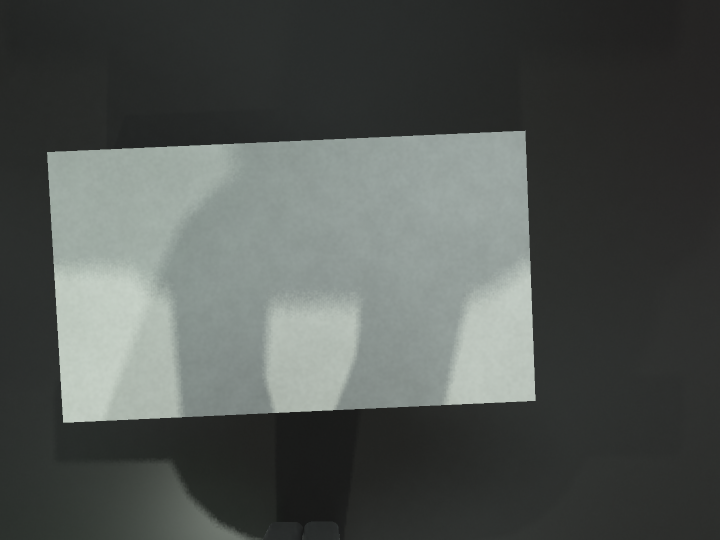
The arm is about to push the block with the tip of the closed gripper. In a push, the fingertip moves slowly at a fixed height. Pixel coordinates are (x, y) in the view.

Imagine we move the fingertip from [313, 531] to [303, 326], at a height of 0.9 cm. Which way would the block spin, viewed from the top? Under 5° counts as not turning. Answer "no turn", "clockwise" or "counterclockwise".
no turn
